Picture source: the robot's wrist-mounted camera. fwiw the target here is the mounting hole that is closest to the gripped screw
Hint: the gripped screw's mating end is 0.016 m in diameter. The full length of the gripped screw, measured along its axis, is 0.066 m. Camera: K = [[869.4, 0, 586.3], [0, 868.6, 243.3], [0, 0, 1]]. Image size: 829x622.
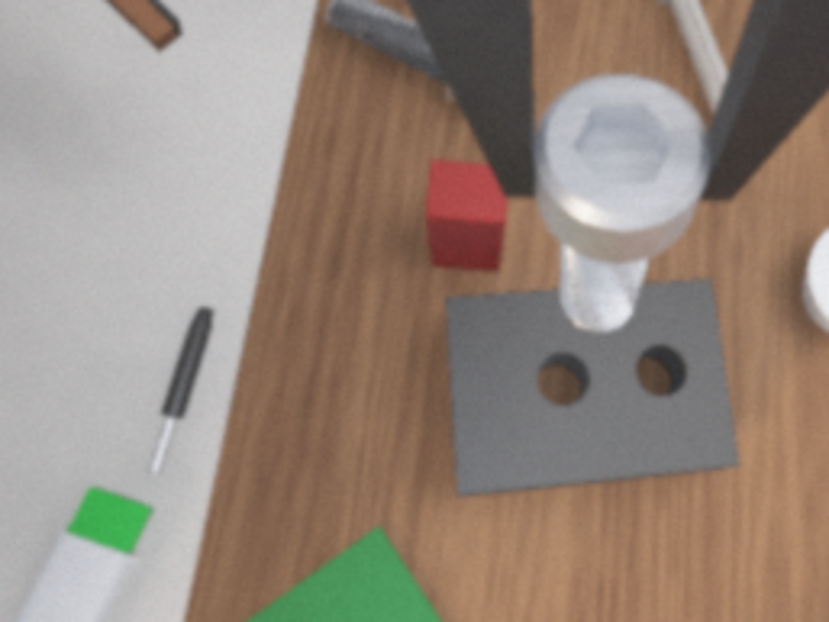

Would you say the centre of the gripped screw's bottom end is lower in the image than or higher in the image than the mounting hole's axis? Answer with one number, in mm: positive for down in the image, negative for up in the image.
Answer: -3.8
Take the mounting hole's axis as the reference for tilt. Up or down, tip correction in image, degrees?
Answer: Up 4.6°
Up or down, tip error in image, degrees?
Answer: Down 4.6°
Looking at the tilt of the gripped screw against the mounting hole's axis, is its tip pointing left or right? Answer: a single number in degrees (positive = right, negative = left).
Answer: 5.0
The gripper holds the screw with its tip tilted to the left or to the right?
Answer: The tip is tilted to the right.
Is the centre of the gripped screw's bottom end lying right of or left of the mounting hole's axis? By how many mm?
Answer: left, 2.5 mm
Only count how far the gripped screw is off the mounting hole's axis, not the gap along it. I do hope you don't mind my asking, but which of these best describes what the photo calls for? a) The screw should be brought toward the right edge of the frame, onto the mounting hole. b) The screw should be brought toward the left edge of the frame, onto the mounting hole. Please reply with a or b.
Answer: a
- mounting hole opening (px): [563, 379]
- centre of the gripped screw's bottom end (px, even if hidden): [597, 295]
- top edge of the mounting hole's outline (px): [563, 352]
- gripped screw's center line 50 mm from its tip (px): [615, 193]
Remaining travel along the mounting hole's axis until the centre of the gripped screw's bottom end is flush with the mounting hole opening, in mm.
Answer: Unclear when looking along the axis: about 79 to 107 mm. A side view would settle it.
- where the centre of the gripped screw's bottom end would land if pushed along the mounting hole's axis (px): [555, 366]
